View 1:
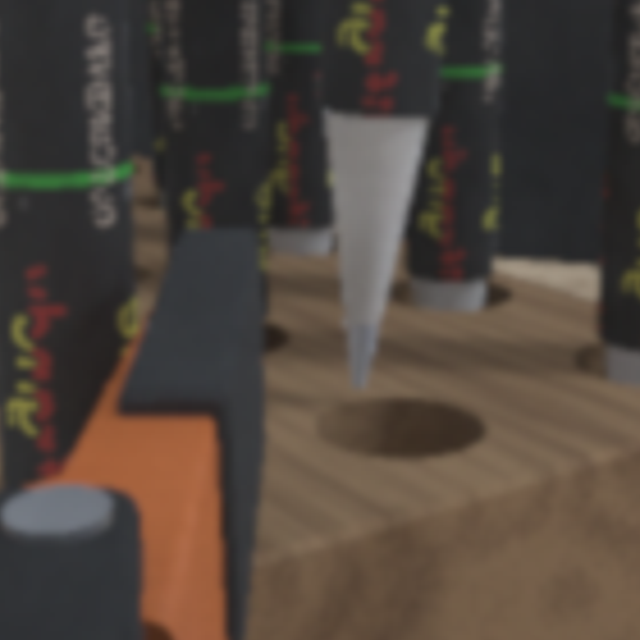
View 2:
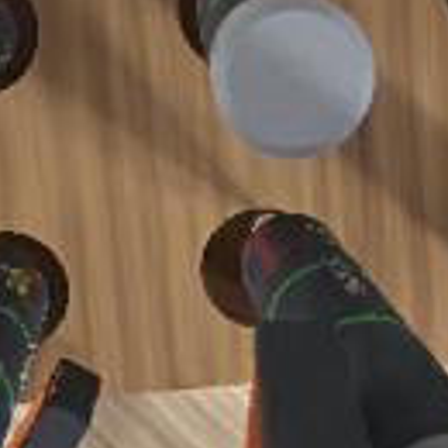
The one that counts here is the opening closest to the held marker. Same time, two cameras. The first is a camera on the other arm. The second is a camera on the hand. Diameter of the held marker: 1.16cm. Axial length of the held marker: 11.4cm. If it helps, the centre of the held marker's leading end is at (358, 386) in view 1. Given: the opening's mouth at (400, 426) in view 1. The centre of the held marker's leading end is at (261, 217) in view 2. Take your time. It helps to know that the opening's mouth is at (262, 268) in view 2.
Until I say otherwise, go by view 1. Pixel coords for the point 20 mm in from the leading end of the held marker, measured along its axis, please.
(371, 191)

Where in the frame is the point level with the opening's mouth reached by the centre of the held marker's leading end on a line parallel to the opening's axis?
(358, 403)

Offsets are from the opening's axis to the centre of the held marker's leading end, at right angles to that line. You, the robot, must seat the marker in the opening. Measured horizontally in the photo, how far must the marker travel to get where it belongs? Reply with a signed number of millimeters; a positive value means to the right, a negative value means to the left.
+4 mm

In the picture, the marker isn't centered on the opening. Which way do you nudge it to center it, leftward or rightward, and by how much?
Rightward, 4 mm

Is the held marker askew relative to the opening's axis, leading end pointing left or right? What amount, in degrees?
3 degrees left

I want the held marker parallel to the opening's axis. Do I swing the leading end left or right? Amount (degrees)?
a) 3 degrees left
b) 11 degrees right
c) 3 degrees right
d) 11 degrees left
c

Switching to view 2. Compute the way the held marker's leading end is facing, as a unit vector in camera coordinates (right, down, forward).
[-0.09, -0.29, 0.95]

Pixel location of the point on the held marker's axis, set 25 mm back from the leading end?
(287, 258)

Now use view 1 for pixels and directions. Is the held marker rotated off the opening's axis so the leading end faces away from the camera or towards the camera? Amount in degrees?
2 degrees towards

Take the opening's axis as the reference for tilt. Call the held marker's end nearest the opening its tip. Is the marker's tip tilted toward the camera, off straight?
Yes.

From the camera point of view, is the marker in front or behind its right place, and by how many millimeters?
Behind, 6 mm

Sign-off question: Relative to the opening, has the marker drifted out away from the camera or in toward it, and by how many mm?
Out away from the camera, 6 mm

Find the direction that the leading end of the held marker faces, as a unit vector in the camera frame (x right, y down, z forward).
[-0.06, 0.97, 0.23]

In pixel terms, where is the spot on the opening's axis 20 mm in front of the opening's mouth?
(403, 225)

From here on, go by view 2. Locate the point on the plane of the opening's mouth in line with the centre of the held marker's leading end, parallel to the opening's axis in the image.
(260, 214)

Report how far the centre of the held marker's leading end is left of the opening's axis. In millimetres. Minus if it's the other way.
0
